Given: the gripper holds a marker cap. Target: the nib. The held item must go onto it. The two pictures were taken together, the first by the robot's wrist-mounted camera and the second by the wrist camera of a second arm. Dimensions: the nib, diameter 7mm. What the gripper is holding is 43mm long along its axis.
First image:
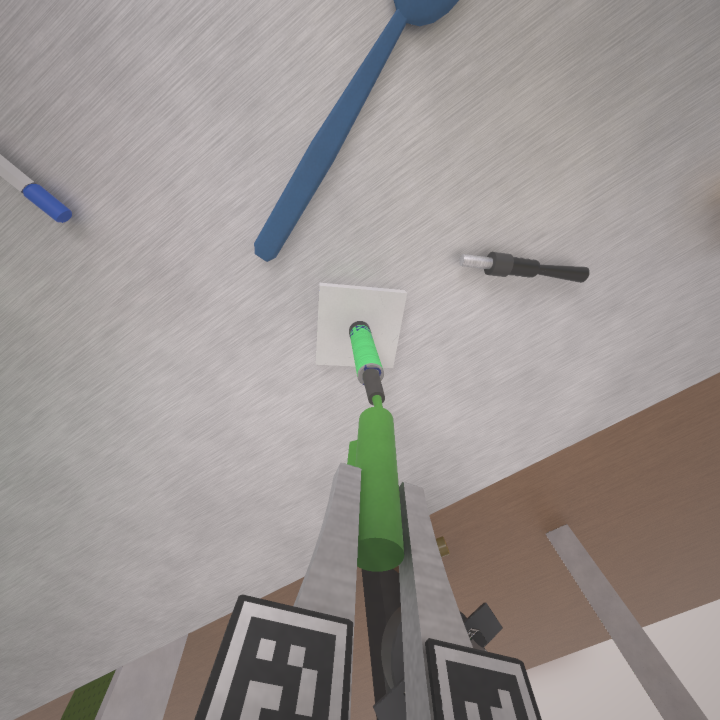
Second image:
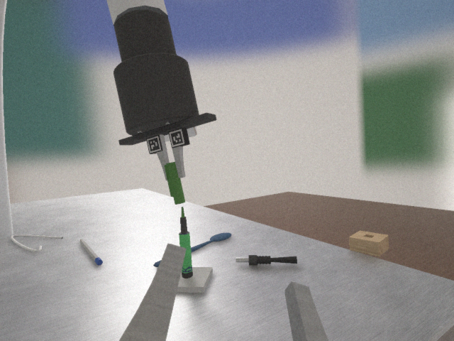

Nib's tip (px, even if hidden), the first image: [381, 417]
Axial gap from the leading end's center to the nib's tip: 3.5 mm
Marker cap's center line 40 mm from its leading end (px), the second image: [172, 165]
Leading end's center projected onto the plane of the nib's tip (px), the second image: [180, 206]
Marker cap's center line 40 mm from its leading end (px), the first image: [376, 539]
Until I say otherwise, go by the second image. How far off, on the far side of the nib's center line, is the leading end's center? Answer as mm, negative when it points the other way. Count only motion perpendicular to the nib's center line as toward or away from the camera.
2.5
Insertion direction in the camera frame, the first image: [-0.12, -0.49, 0.86]
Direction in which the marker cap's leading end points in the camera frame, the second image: [0.21, 0.98, 0.02]
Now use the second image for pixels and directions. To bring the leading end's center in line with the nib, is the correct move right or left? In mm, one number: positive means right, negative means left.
1.9
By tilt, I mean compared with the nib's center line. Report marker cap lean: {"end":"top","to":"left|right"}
{"end":"top","to":"left"}
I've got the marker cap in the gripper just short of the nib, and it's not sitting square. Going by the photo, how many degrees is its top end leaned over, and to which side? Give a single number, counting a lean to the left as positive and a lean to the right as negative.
8°
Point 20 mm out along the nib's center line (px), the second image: [180, 187]
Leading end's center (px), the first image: [376, 420]
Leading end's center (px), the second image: [180, 203]
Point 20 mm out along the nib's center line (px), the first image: [393, 463]
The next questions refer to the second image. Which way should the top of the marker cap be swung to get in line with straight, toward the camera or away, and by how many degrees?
Toward the camera, 4°
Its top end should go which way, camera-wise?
Toward the camera.
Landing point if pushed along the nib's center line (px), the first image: [374, 413]
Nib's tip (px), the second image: [182, 206]
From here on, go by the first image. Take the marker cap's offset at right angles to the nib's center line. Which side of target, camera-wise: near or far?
Near.
